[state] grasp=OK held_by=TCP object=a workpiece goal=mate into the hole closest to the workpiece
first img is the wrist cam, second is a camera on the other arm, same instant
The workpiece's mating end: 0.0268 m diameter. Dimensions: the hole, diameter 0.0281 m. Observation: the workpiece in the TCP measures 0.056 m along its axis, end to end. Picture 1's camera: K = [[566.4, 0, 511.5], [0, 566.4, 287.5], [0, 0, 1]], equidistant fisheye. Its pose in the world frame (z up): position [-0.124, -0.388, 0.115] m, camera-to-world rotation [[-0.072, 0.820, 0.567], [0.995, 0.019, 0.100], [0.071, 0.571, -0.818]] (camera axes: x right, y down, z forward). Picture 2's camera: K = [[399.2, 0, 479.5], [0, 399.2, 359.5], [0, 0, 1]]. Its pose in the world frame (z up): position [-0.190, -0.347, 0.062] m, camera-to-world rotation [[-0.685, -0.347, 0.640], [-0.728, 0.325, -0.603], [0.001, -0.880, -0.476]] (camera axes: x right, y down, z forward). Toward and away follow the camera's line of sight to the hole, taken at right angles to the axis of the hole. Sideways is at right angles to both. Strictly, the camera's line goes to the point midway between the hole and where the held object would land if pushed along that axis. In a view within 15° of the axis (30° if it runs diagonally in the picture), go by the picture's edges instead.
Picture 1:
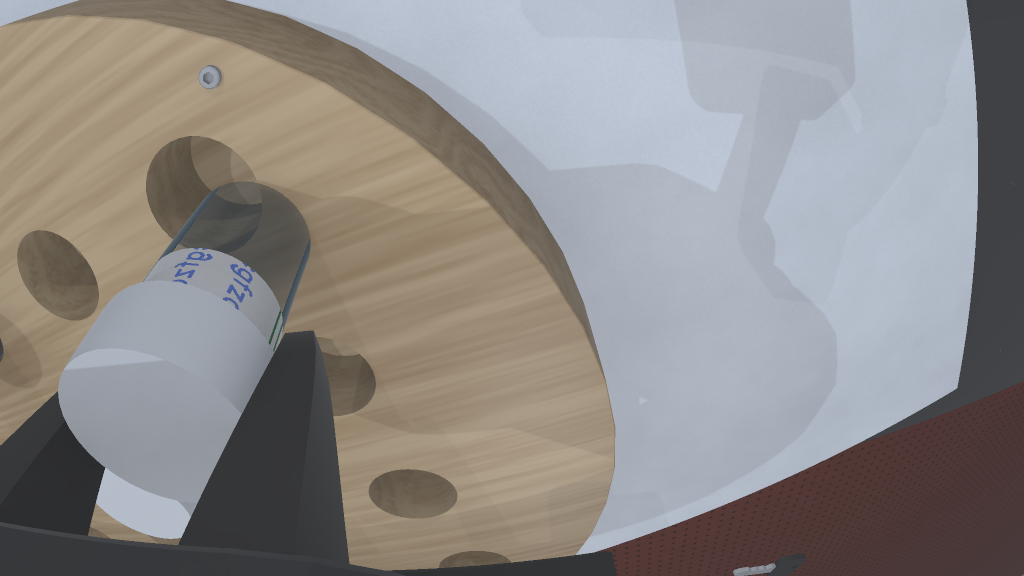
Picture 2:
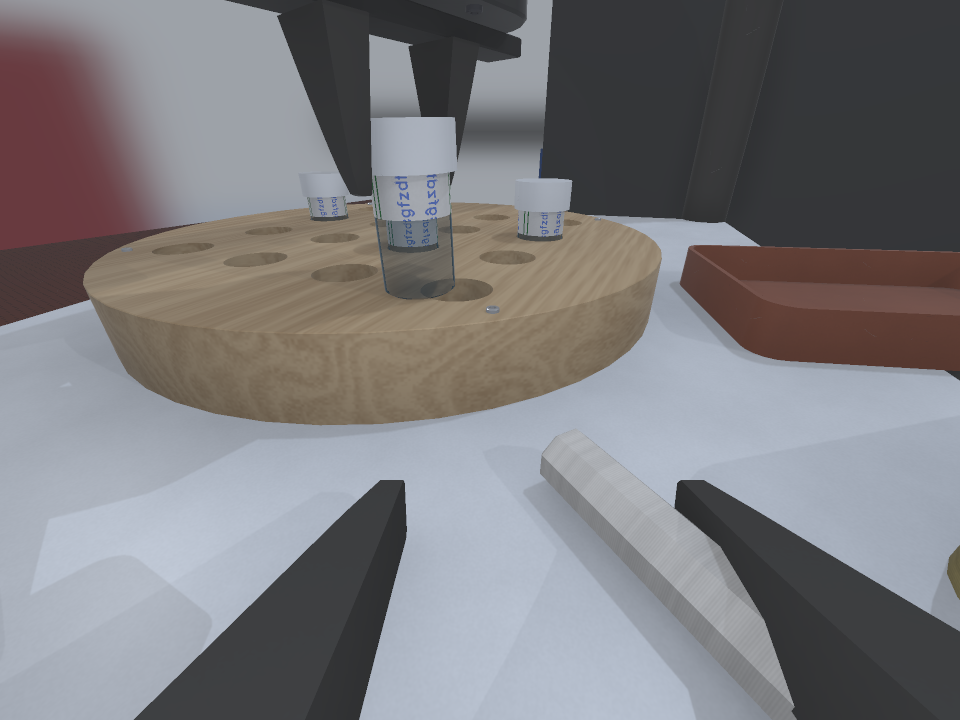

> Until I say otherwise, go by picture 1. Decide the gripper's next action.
Move the workpiece 13.9 mm left. Then push it straight in.

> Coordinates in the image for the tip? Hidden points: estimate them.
[252, 236]

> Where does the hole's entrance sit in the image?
[201, 198]

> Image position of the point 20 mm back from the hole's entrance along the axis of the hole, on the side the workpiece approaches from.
[162, 247]

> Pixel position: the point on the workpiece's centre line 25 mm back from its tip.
[215, 305]

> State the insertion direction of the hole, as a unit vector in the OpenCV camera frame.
[-0.07, -0.57, 0.82]

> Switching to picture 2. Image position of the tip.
[420, 288]

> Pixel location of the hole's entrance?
[456, 289]

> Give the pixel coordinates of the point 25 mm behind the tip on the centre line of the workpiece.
[413, 220]

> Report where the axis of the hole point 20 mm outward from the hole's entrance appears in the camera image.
[455, 236]

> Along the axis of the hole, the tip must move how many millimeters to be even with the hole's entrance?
0.6 mm

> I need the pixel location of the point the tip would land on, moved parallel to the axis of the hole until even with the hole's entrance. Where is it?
[420, 289]

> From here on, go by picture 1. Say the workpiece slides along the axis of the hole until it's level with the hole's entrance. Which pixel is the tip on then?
[252, 235]

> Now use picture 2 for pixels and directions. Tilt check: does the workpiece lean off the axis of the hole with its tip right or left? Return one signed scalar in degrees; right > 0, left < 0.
1

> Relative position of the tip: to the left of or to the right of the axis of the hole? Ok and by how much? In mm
13.9 mm left
